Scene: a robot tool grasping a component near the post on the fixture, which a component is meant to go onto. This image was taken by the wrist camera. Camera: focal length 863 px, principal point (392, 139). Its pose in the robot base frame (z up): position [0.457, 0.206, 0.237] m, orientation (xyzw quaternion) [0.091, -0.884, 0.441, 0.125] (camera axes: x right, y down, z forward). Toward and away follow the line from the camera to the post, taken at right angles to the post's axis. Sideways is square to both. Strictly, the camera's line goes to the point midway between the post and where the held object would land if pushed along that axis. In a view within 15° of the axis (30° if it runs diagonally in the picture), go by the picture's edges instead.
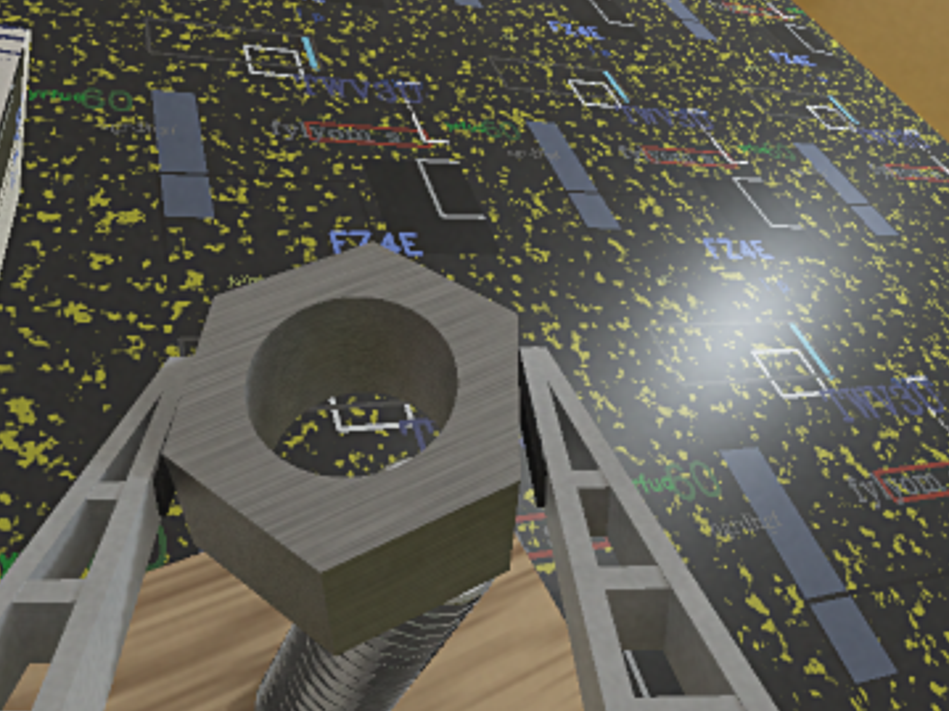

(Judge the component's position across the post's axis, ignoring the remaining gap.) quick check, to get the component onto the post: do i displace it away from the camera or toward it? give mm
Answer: away from the camera, 13.3 mm
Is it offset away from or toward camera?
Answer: Toward
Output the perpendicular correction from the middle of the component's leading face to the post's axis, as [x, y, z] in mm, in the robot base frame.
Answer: [-16.8, -6.7, 0.0]
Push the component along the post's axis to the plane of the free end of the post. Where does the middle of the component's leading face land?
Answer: (323, 543)
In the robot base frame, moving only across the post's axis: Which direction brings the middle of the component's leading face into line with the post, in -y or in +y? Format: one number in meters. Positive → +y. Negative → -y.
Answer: -0.0067
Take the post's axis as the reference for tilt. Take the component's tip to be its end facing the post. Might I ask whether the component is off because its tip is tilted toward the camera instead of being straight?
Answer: No
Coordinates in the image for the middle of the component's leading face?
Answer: (360, 473)
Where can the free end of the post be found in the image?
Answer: (435, 523)
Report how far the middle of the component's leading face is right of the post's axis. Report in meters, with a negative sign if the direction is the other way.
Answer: -0.0123
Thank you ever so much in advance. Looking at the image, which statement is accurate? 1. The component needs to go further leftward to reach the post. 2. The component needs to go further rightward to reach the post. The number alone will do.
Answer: 2
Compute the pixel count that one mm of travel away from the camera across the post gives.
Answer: 5.7
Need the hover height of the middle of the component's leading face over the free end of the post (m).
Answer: 0.0189 m
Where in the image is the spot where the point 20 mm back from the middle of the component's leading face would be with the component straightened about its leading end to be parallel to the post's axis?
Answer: (408, 382)
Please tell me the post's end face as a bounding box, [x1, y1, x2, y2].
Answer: [367, 458, 501, 596]
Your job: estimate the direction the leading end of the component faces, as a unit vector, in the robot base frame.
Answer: [-0.33, -0.04, -0.94]
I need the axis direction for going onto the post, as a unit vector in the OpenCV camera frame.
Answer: [-0.30, 0.76, 0.58]
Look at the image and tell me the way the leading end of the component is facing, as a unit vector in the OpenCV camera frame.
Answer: [0.03, 0.78, 0.63]
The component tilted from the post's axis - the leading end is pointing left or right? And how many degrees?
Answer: Right, 16 degrees
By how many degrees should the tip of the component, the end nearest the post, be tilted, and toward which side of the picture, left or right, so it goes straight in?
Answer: 16° to the left
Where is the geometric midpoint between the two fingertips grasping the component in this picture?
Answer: (358, 367)
